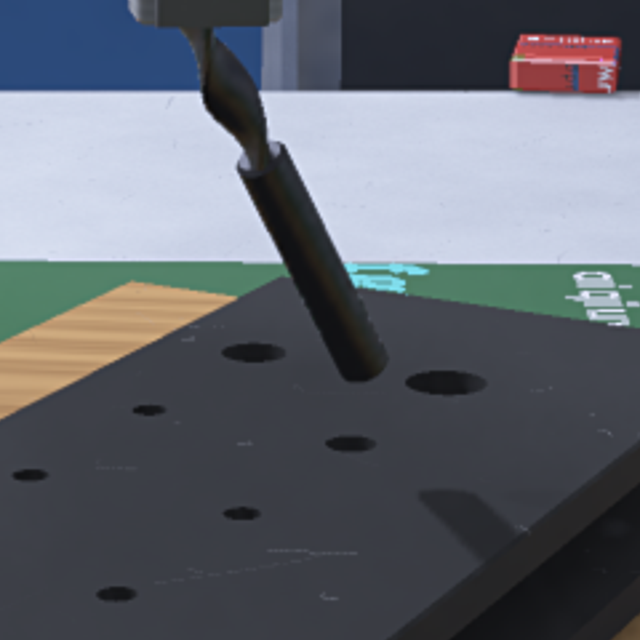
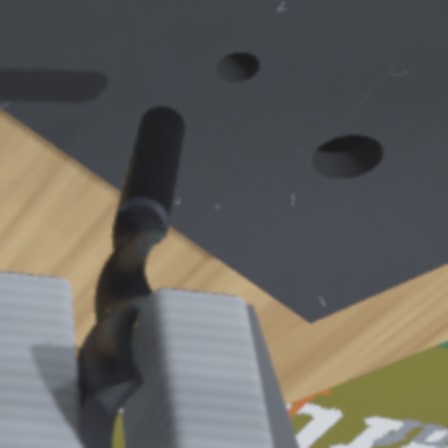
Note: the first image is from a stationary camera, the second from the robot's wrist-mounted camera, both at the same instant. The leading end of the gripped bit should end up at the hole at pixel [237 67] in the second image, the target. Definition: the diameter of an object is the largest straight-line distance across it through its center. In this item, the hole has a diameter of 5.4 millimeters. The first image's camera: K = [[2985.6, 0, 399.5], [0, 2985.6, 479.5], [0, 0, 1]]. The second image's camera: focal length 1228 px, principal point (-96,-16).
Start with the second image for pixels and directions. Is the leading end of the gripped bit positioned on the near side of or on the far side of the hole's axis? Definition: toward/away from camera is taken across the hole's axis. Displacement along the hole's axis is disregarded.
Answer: near side

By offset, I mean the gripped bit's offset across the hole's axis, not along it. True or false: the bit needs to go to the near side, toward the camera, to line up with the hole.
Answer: False

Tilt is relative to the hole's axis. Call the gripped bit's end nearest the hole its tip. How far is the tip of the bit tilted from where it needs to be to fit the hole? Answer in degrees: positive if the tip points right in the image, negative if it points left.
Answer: +5.7°

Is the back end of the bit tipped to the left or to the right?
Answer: left

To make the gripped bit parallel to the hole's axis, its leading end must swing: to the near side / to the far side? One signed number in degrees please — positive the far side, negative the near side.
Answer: -30.9

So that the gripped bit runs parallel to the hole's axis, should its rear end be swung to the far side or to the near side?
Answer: far side

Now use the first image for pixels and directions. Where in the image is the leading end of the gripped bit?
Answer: (366,368)

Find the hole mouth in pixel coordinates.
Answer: (351,443)

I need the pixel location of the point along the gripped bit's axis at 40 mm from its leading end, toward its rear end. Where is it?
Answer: (207,51)

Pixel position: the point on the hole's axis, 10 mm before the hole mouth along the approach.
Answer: (352,351)

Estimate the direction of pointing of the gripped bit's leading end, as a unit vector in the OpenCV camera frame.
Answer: [0.35, 0.69, 0.64]

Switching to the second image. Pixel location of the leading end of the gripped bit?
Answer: (162,125)

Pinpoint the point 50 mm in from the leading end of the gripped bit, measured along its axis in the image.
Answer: (115,344)

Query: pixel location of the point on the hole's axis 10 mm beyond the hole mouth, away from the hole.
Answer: (251,129)

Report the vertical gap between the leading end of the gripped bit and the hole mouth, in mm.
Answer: 12 mm

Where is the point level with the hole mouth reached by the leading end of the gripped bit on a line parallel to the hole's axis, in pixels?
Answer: (151,53)

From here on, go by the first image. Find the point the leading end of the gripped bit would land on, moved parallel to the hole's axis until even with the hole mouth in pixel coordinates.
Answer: (364,478)

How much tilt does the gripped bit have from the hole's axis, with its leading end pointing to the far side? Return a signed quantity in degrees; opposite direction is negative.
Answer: +23.4
